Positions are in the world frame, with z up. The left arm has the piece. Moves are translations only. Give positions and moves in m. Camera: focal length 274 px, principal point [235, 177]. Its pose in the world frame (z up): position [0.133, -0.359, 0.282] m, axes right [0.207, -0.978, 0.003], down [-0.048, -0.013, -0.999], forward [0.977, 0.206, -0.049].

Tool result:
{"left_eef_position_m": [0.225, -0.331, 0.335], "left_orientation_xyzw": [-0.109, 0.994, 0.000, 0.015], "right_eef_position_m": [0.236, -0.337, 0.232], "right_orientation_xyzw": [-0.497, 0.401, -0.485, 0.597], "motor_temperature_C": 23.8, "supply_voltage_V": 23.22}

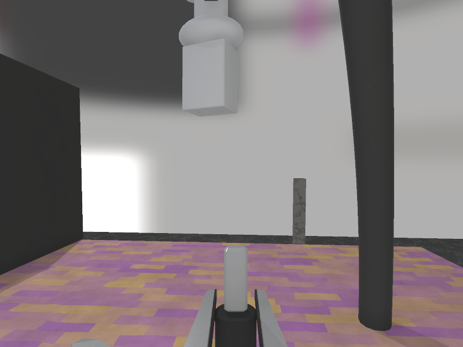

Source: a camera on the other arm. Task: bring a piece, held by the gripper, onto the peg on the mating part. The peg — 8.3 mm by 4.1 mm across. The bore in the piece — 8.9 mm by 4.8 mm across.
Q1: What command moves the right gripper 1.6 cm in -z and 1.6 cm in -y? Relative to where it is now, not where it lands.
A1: [0.000, -0.016, -0.016]
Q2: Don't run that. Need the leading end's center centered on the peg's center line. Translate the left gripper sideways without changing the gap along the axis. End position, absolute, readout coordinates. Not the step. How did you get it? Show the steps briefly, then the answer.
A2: Now at [0.225, -0.331, 0.335]
Move by [0.001, -0.009, 0.000]
x: 0.225 + 0.001 = 0.226
y: -0.331 - 0.009 = -0.340
z: 0.335 + 0.000 = 0.335
=> [0.226, -0.340, 0.335]
